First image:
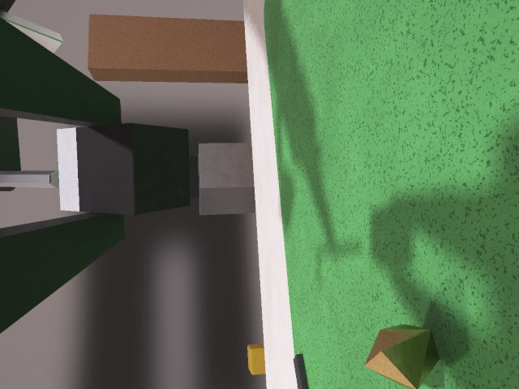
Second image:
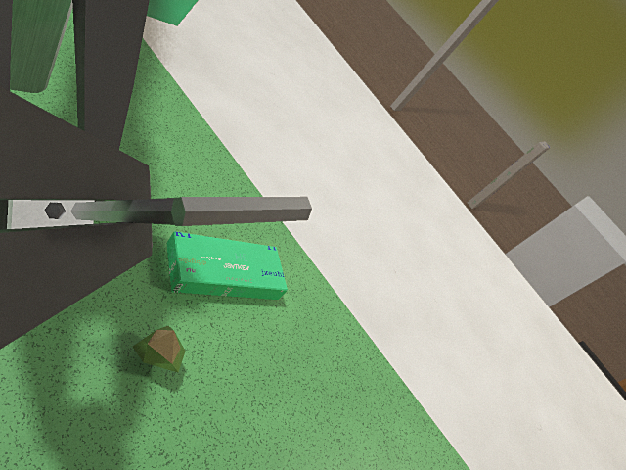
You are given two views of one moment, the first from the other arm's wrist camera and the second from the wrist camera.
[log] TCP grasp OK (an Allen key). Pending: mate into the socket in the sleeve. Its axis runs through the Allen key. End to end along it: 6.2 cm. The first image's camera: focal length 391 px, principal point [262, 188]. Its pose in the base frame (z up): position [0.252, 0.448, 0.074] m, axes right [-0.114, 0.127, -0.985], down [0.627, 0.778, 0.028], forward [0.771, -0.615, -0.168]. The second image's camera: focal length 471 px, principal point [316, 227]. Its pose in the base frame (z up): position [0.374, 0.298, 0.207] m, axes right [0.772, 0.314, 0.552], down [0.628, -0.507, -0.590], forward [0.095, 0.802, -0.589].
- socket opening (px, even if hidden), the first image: [91, 169]
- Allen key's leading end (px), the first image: [57, 179]
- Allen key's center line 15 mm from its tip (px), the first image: [24, 179]
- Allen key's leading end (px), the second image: [81, 211]
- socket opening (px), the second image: [55, 210]
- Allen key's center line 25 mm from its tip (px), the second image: [115, 211]
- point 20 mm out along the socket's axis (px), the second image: [75, 210]
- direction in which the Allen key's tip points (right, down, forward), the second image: [-0.66, -0.03, 0.76]
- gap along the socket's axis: 14 mm
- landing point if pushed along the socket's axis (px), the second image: [66, 210]
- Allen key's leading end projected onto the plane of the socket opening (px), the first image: [91, 179]
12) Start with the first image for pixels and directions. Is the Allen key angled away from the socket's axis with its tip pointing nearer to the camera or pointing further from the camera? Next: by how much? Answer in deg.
0 deg
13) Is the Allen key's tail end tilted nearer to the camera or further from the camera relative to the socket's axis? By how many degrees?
0 deg
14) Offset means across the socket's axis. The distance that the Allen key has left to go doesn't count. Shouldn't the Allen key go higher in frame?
Yes
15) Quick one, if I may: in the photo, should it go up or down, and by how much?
Up, 3 mm
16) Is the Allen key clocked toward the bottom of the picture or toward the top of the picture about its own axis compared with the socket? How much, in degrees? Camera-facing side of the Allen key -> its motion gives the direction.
up, 5 deg
